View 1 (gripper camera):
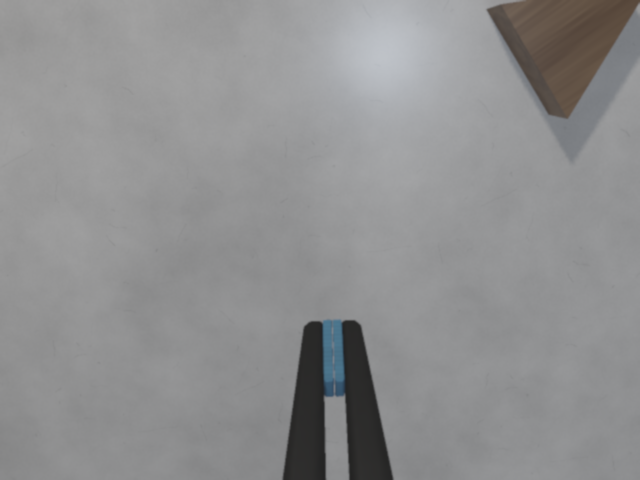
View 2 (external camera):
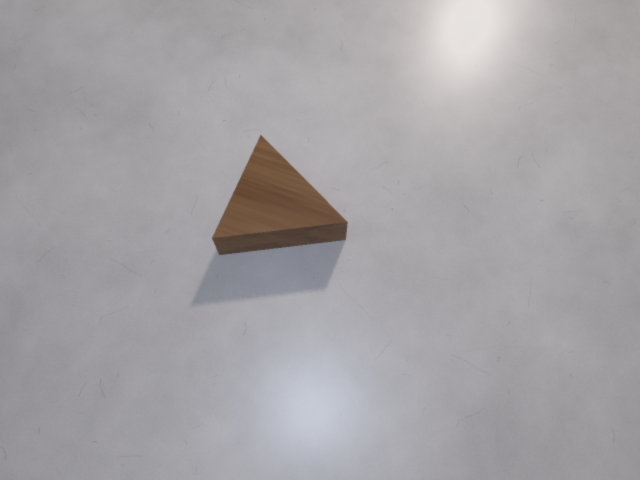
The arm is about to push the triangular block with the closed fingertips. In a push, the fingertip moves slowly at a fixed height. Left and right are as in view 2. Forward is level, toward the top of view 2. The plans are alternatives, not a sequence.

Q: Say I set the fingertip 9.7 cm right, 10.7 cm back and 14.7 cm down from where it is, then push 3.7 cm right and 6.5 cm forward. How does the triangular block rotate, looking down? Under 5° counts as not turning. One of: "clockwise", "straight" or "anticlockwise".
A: clockwise

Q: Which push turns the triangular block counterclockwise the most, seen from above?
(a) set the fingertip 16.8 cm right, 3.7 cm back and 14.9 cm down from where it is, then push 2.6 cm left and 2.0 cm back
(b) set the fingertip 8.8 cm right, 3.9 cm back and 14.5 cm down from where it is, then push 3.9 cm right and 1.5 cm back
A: (b)

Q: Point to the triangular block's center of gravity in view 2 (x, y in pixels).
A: (275, 206)

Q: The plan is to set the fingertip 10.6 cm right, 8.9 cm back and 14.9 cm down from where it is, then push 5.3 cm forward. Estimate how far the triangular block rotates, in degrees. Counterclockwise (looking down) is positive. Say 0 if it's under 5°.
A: -53

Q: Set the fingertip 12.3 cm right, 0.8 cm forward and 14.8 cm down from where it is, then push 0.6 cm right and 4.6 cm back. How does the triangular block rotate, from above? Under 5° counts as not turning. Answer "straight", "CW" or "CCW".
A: CCW

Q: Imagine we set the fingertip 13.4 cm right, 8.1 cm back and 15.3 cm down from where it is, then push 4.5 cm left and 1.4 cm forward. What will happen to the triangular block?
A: It slides, and turns clockwise by about 15° (seen from above).

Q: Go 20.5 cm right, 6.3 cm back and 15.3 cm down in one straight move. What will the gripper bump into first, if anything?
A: Nothing

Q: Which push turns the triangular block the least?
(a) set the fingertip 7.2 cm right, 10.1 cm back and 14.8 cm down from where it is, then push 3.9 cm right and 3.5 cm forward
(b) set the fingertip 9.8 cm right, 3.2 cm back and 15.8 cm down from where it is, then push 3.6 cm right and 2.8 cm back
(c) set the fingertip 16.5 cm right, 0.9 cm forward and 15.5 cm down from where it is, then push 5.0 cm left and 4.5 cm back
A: (a)

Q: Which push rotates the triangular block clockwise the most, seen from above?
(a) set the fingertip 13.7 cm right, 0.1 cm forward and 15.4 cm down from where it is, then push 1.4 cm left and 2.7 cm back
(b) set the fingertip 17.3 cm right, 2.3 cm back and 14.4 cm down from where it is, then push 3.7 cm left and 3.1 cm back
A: (b)
